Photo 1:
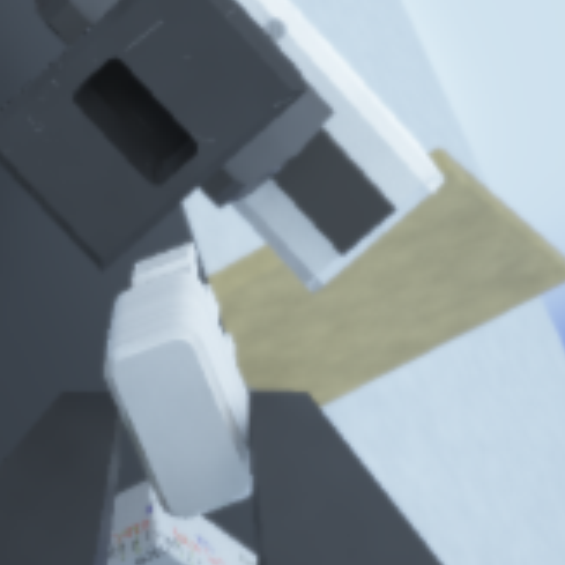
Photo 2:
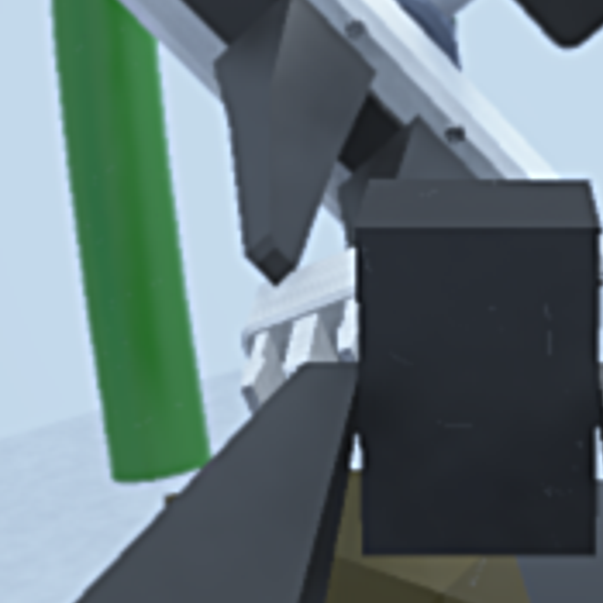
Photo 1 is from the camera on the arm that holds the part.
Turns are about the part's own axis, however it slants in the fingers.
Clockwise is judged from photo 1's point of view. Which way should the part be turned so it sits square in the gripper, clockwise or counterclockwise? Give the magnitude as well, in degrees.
clockwise, 21.5°
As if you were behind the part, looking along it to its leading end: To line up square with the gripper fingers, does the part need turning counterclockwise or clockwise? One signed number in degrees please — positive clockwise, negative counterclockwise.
21.5
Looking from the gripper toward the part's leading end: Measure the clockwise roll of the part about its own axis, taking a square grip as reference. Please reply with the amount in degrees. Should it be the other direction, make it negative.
-21.5
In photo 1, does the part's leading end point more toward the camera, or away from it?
away
